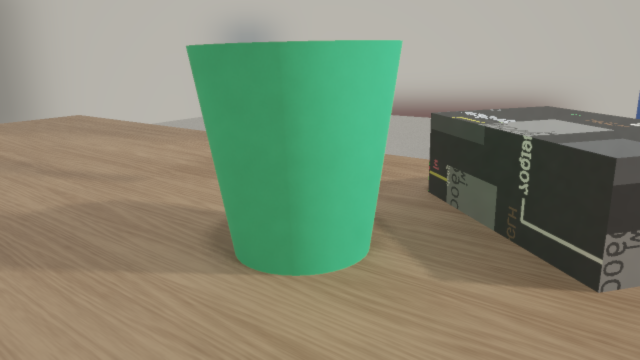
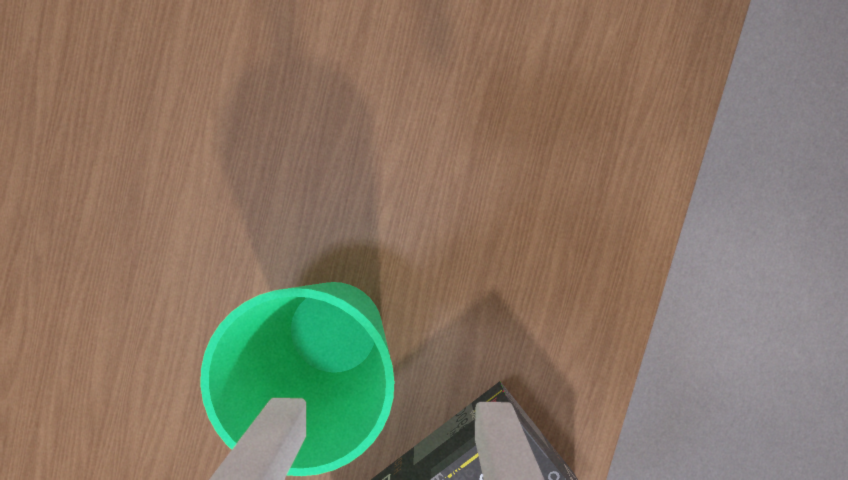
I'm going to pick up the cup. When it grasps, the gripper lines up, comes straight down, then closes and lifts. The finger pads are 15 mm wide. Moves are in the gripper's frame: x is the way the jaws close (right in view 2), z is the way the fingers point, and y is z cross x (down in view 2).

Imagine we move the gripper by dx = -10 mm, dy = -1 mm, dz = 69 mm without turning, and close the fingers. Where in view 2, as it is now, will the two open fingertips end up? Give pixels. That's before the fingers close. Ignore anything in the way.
[320, 351] and [440, 353]

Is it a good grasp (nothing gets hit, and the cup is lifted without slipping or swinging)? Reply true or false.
true

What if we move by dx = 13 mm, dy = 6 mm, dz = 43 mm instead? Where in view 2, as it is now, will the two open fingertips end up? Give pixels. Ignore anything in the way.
[360, 386] and [493, 389]

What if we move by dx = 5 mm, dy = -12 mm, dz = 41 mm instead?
[341, 349] and [478, 352]

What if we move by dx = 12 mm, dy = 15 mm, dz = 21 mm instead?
[349, 431] and [498, 434]
